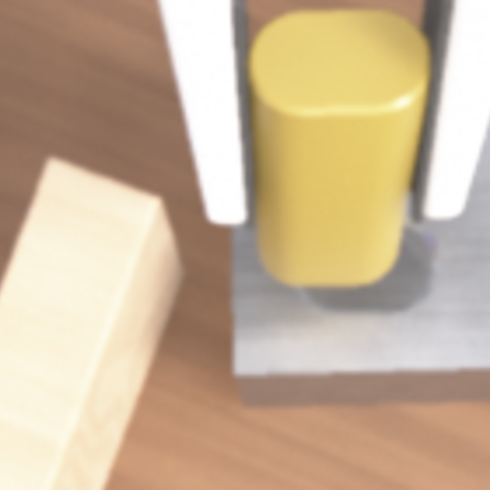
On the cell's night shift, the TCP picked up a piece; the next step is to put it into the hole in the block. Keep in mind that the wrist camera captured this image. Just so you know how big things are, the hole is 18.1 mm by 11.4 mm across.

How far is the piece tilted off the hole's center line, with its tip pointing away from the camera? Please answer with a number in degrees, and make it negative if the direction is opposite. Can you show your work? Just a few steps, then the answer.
Tip at (327, 246)
30 mm back along its center line: (337, 90)
If it were straight, that would be at (335, 141)
The difference has a component of 53.2 px away from the camera
At about 10.05 px/mm, that's 53.2 / 10.05 = 5.3 mm
Its tail end leans asin(5.3 / 30) = 10° that way, so its tip points towards the camera
Answer: -10
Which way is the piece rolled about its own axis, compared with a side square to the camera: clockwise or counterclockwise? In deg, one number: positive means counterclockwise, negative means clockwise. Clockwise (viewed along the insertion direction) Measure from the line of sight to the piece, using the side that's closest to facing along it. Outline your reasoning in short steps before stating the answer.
Across its tip, its midline runs from (262, 247) to (393, 244)
Square to the camera, that would run from (262, 243) to (393, 249)
So it's rolled about 4° counterclockwise
Answer: 4
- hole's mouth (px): (365, 263)
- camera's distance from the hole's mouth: 15.3 cm
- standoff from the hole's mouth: 5.3 mm
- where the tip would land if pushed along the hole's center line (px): (326, 260)
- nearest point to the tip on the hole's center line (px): (367, 250)
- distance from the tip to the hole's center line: 5.1 mm
